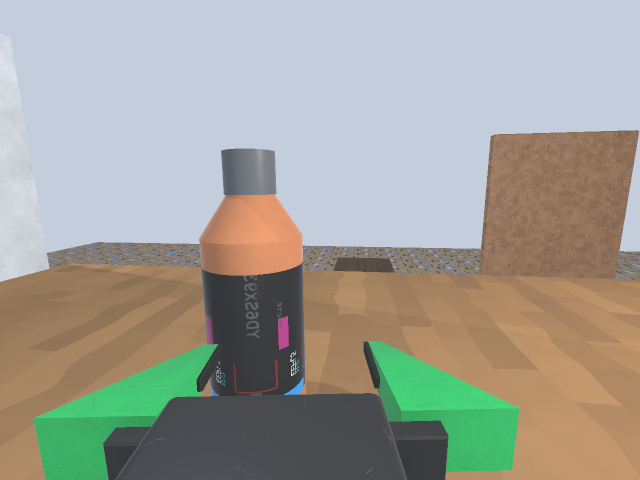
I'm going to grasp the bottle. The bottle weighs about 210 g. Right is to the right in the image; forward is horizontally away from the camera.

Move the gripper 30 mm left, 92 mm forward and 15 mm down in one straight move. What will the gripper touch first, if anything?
The bottle
